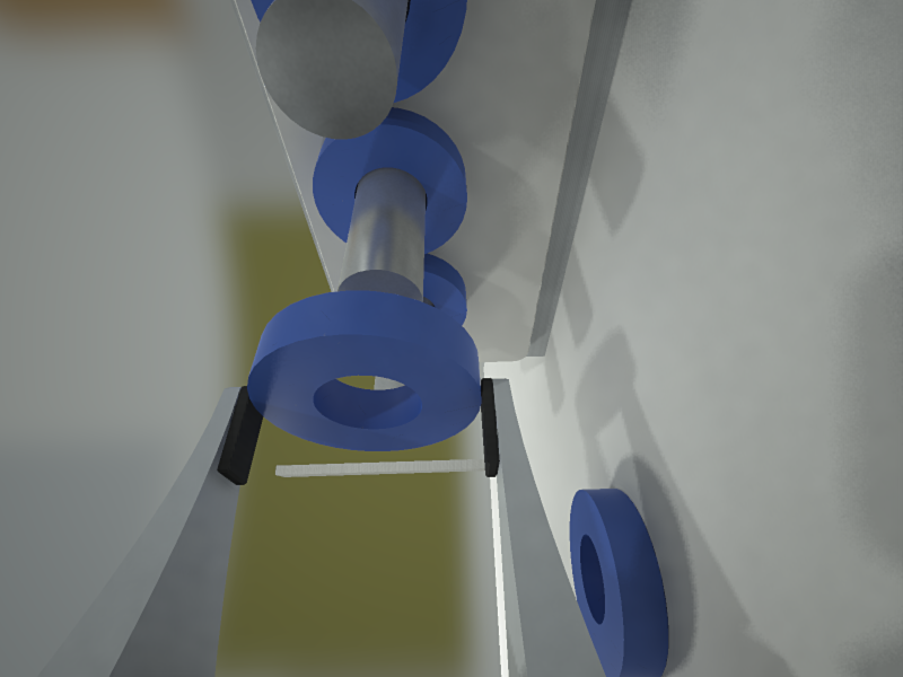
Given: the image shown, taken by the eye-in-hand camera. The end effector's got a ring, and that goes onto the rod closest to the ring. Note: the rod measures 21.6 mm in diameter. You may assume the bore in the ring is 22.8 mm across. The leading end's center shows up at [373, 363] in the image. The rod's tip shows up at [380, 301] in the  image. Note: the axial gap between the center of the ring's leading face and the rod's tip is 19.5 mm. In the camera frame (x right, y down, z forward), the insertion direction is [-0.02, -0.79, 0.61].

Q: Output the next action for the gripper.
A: It's lined up and straight, so push it straight on.
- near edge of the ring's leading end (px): [380, 290]
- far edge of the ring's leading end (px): [367, 413]
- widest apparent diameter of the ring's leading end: 218 px
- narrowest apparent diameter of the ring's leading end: 123 px
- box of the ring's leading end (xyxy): [260, 289, 477, 414]
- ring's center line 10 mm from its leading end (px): [368, 402]
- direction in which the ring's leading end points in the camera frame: [-0.02, -0.79, 0.61]
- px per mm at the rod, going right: 4.0
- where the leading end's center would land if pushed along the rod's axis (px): [379, 300]
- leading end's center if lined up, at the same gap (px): [373, 364]
